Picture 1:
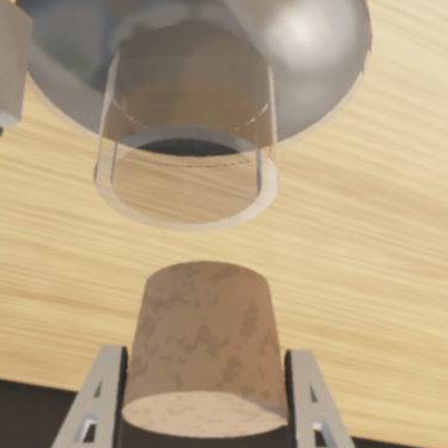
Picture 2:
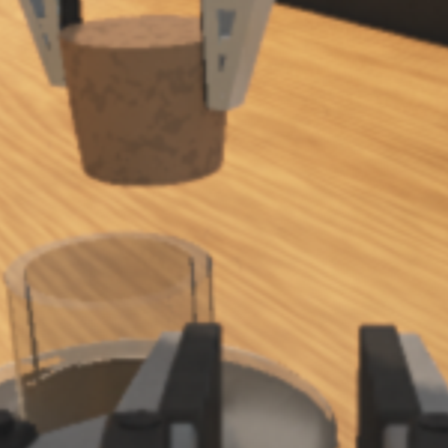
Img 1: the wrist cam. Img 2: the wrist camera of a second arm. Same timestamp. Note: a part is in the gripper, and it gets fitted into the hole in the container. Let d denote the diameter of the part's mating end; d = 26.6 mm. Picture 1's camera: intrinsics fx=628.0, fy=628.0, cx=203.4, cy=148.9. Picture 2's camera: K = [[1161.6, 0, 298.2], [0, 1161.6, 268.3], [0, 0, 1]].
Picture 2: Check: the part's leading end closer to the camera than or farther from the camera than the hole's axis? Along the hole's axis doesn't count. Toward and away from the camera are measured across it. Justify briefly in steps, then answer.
Picture 2: leading end at (153, 165), hole at (109, 267)
Picture 1: leading end at (207, 289), hole at (186, 185)
Let g be the gap along the axis, d the offset away from picture 2's camera, and s the offset to the right in picture 2
s ≈ 8.4 mm
In picture 2 it looks 17.0 mm out along the axis: 0.93 g + 0.37 d - 0.01 s = 17.0
In picture 1 it looks 4.9 mm across the axis (right is positive): 0.67 d - 0.75 s = 4.9
Solving: g = 11.7 mm, d = 16.7 mm
Answer: Farther
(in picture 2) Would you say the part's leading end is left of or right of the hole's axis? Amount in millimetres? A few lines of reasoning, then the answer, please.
Leading end at (153, 165), hole at (109, 267)
Gap along the axis ≈ 11.7 mm
Pushed straight in, it lands at (157, 228)
Its miss has a component of 50.0 px right
Scale that way ≈ 5.97 px/mm
Offset = 50.0 / 5.97 = 8.4 mm
Answer: Right, 8.4 mm
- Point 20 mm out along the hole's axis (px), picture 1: (181, 288)
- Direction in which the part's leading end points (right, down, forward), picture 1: [0.02, -0.79, 0.61]
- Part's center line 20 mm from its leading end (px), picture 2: (146, 49)
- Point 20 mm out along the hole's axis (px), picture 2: (100, 148)
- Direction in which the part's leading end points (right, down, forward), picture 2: [0.01, 0.93, 0.38]
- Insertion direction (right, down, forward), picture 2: [0.01, 0.93, 0.38]
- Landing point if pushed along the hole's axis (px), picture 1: (208, 236)
